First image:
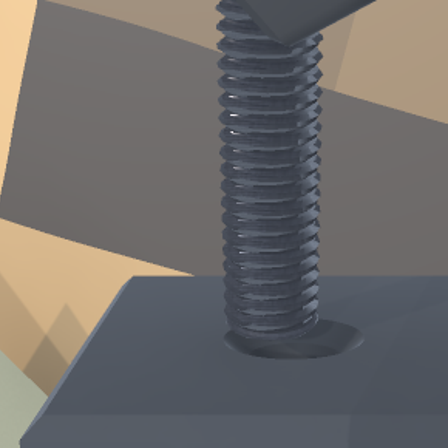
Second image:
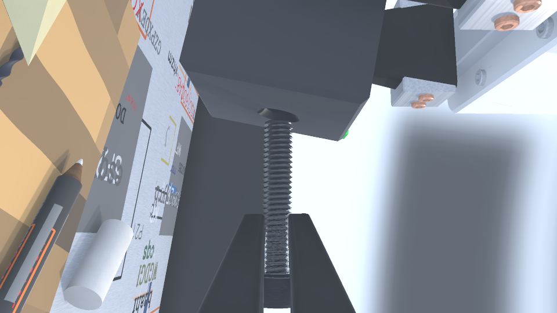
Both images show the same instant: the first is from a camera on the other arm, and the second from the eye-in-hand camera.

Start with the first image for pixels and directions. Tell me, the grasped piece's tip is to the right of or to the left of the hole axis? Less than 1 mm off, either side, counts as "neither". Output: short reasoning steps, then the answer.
Tip at (271, 321), hole at (293, 337)
Gap along the axis ≈ 1.5 mm
Pushed straight in, it lands at (271, 338)
Its miss has a component of 22.0 px left
Scale that way ≈ 11.83 px/mm
Offset = 22.0 / 11.83 = 1.9 mm
So: Left
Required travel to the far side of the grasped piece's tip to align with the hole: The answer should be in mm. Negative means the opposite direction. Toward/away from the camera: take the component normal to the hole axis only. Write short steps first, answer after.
The first image: tip at (271, 321), hole at (293, 337)
The second image: tip at (278, 122), hole at (278, 115)
Let g be the gap along the axis, d the offset away from the first image's camera, and s the offset to the right in the first image
s ≈ -1.9 mm
In the first image it looks 1.4 mm out along the axis: 0.96 g + 0.29 d = 1.4
In the second image it looks 0.4 mm across the axis (right is positive): -0.99 d - 0.1 s = 0.4
Solving: g = 1.5 mm, d = -0.2 mm
So: 0.2
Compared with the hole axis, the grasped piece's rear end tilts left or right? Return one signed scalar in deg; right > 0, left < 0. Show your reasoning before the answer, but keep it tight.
Tip at (271, 321)
20 mm back along its center line: (270, 83)
If it were straight, that would be at (266, 74)
The difference has a component of 4.0 px right
At about 13.04 px/mm, that's 4.0 / 13.04 = 0.3 mm
Its rear end leans asin(0.3 / 20) = 1° that way, so its tip points left
So: 1
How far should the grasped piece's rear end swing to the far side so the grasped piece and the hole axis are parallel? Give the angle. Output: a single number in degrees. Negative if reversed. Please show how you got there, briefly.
If it were straight, the grasped piece would be seen about 74° from end-on
It's seen about 63° from end-on
Its rear end leans 74 - 63 = 11° to the near side, so its tip points to the far side
So: 11
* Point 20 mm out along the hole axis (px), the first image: (290, 94)
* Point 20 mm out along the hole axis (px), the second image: (263, 187)
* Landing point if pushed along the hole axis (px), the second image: (279, 117)
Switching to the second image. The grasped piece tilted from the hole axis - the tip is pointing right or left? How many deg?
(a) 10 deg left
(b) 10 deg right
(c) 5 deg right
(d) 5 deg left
a
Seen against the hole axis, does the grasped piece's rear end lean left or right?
Right
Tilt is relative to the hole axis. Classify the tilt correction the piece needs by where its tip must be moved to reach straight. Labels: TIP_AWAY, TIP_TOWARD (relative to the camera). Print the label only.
TIP_TOWARD
